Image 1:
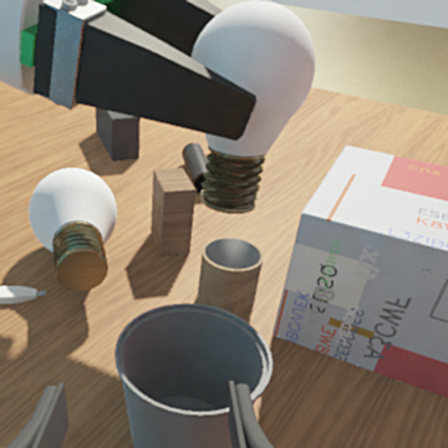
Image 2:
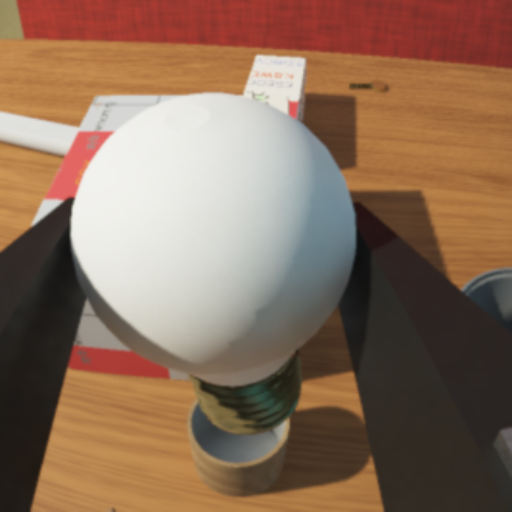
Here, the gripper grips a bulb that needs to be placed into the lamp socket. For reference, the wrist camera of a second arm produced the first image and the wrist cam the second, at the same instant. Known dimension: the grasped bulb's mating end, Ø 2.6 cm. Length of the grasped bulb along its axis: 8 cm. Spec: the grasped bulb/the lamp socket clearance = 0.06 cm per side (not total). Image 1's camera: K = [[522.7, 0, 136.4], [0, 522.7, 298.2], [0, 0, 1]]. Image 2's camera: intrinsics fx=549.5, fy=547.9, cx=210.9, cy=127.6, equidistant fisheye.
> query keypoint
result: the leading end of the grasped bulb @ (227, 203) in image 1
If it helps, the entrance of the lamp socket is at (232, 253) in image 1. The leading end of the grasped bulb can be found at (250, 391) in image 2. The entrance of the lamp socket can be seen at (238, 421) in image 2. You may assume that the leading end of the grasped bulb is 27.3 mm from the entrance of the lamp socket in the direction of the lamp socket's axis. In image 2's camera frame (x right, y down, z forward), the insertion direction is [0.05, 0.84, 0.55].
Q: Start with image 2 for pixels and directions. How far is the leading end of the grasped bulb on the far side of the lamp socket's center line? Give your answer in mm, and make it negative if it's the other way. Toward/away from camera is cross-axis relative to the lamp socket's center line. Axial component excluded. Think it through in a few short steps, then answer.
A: Image 2: bottom at (250, 391), lamp socket at (238, 421)
Image 1: bottom at (227, 203), lamp socket at (232, 253)
Let g be the gap along the axis, d the offset away from image 2's camera, and s the offset to the right in image 2
s ≈ 3.4 mm
In image 2 it looks 7.5 mm out along the axis: 0.44 g + 0.9 d - 0.02 s = 7.5
In image 1 it looks 21.8 mm out along the axis: 0.84 g - 0.13 d - 0.53 s = 21.8
Solving: g = 27.3 mm, d = -5.0 mm
=> -5.0

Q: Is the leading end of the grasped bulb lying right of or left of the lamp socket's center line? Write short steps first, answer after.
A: Bottom at (250, 391), lamp socket at (238, 421)
Gap along the axis ≈ 27.3 mm
Pushed straight in, it lands at (249, 436)
Its miss has a component of 11.7 px right
Scale that way ≈ 3.49 px/mm
Offset = 11.7 / 3.49 = 3.4 mm
=> Right

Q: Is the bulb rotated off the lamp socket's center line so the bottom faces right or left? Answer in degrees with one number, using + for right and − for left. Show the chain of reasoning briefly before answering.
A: Bottom at (250, 391)
50 mm back along its center line: (218, 257)
If it were straight, that would be at (251, 255)
The difference has a component of 32.7 px left
At about 5.57 px/mm, that's 32.7 / 5.57 = 5.9 mm
Its upper end leans asin(5.9 / 50) = 7° that way, so its bottom points right
=> 7
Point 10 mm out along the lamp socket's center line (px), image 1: (235, 235)
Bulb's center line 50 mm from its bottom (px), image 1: (248, 87)
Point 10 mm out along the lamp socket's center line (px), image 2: (237, 406)
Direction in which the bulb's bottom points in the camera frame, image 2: [0.17, 0.83, 0.54]
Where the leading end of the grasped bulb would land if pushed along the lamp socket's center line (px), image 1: (220, 253)

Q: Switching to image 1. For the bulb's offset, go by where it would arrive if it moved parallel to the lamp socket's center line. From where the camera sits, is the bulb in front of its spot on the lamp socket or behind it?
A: in front

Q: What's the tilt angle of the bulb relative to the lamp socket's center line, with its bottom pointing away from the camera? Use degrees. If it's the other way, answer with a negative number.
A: -7
